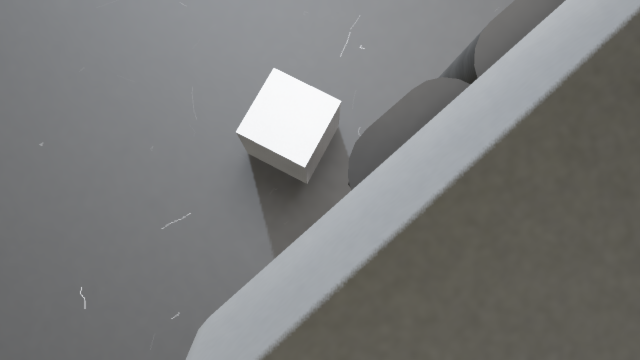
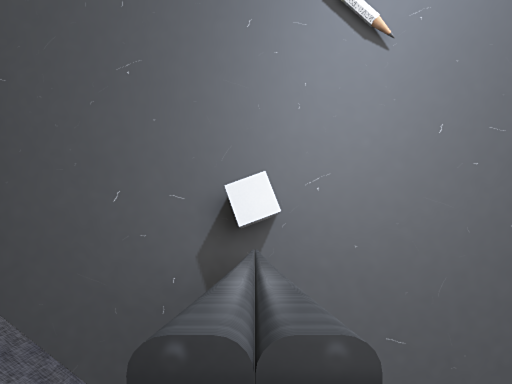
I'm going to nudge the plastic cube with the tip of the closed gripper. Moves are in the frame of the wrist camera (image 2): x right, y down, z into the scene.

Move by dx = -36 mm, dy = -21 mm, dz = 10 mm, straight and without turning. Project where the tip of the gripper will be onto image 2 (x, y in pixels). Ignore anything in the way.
(205, 223)

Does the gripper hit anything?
No
